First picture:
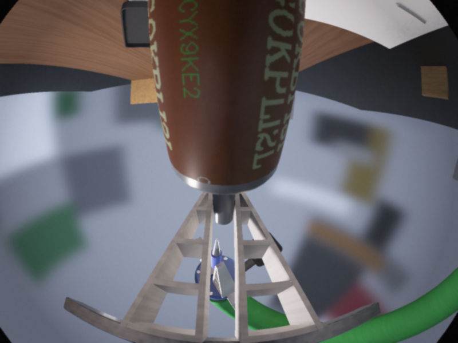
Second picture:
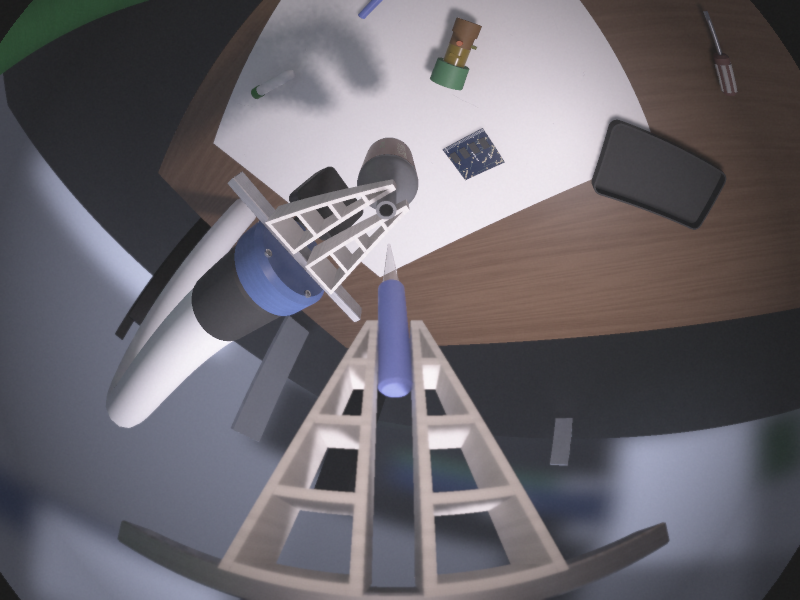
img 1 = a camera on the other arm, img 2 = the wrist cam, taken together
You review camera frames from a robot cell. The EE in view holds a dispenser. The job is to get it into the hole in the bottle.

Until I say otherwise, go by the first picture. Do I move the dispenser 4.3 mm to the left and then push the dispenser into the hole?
No. That move goes the wrong way. Swing the dispenser's back end 2.3° to the right, pivoting on its tip. Shift the dispenser 4.3 mm to the right. Then push it straight in.
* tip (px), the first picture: x=216, y=239
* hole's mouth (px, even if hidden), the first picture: x=223, y=216
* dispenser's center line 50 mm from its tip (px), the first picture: x=216, y=260
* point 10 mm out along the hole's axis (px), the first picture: x=223, y=225
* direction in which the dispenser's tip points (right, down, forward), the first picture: [0.05, -0.71, -0.70]
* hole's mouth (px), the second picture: x=386, y=210
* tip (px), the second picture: x=389, y=244
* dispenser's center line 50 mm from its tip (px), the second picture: x=393, y=333
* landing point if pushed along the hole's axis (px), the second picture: x=389, y=217
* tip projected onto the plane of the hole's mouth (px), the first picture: x=215, y=217
